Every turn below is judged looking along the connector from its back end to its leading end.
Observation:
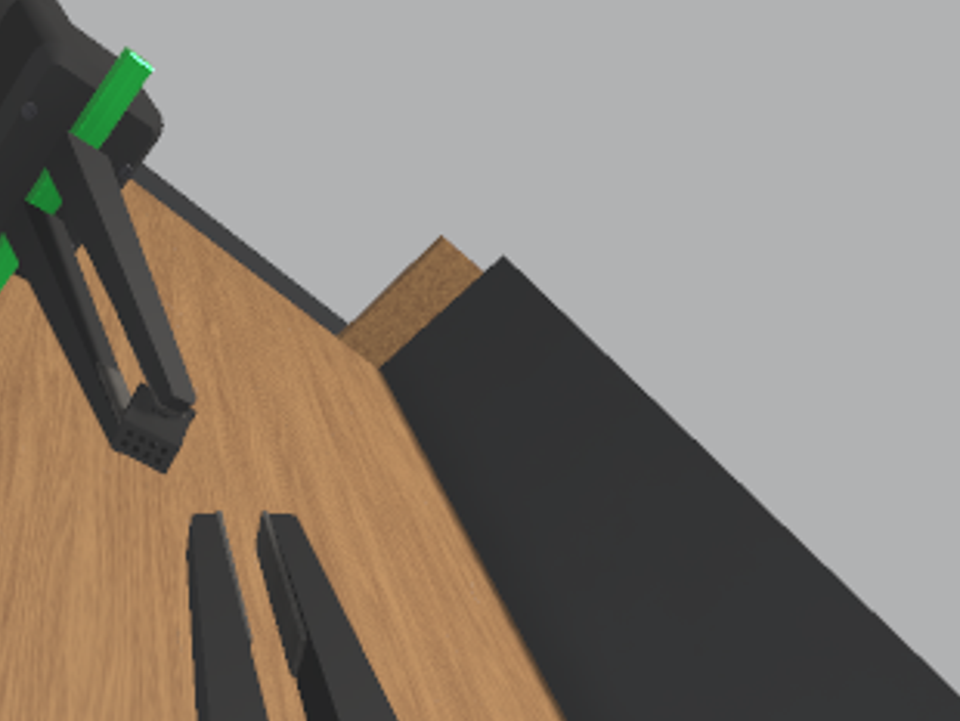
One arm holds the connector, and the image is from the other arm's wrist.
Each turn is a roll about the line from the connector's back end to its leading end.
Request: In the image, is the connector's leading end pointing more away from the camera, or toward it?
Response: toward
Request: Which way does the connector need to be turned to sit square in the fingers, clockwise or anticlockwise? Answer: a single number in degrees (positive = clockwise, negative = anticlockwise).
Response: -13
